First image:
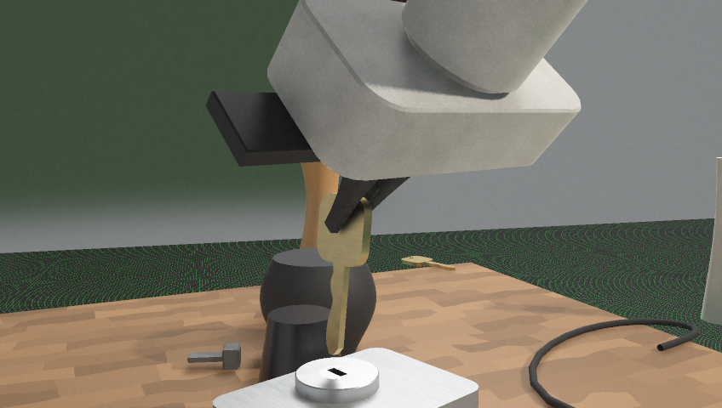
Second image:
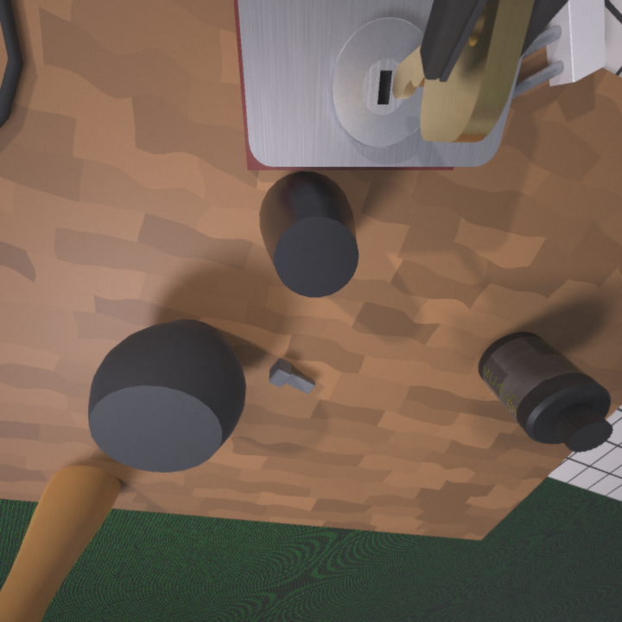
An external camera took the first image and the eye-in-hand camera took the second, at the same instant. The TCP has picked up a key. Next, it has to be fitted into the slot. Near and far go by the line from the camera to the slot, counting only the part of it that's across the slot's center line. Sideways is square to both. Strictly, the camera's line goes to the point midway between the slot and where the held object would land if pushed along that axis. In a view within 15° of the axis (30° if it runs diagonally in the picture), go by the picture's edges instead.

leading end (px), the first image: (333, 353)
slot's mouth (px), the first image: (337, 372)
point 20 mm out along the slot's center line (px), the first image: (336, 320)
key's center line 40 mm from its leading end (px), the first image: (342, 246)
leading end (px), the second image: (397, 85)
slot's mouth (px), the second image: (384, 87)
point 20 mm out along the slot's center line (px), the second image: (409, 77)
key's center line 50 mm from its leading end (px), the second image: (478, 33)
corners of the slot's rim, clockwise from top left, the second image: (380, 70), (392, 70), (388, 104), (377, 104)
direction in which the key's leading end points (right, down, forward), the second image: [0.02, -0.48, 0.88]
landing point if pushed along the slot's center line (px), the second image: (389, 88)
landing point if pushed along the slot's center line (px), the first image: (333, 373)

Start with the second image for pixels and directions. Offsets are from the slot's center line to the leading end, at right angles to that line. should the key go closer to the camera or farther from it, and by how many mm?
closer to the camera, 1.3 mm

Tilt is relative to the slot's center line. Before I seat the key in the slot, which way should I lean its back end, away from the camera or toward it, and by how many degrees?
Away from the camera, by 6 degrees.

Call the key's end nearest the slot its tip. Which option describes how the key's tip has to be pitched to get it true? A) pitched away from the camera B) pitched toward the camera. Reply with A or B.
B

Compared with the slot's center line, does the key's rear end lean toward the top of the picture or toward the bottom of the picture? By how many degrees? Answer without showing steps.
up, 2°

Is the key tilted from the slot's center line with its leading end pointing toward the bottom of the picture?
yes

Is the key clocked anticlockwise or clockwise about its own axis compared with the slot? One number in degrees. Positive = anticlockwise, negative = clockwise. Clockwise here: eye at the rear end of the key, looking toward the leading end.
0
